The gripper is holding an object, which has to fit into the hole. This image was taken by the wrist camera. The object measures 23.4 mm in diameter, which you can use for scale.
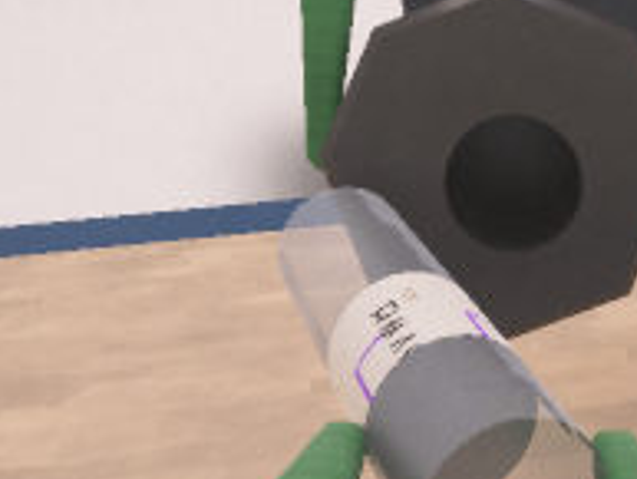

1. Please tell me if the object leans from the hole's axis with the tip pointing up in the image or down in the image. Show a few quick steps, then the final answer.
Tip at [340, 247]
50 mm back along its center line: [420, 370]
If it were straight, that would be at [285, 331]
The difference has a component of 45.5 px down in the image
At about 7.14 px/mm, that's 45.5 / 7.14 = 6.4 mm
Its rear end leans asin(6.4 / 50) = 7° that way, so its tip points up in the image
Answer: up
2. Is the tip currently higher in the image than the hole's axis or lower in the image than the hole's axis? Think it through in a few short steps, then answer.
Tip at [340, 247], hole at [513, 183]
Gap along the axis ≈ 12.2 mm
Pushed straight in, it lands at [349, 232]
Its miss has a component of 51.2 px down in the image
Scale that way ≈ 5.18 px/mm
Offset = 51.2 / 5.18 = 9.9 mm
Answer: lower
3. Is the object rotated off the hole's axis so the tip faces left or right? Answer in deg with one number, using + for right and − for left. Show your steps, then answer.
Tip at [340, 247]
50 mm back along its center line: [420, 370]
If it were straight, that would be at [285, 331]
The difference has a component of 130.7 px right
At about 7.11 px/mm, that's 130.7 / 7.11 = 18.4 mm
Its rear end leans asin(18.4 / 50) = 22° that way, so its tip points left
Answer: -22
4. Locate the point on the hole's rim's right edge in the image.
[582, 184]
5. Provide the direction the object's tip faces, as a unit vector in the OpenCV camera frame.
[-0.31, -0.14, 0.94]
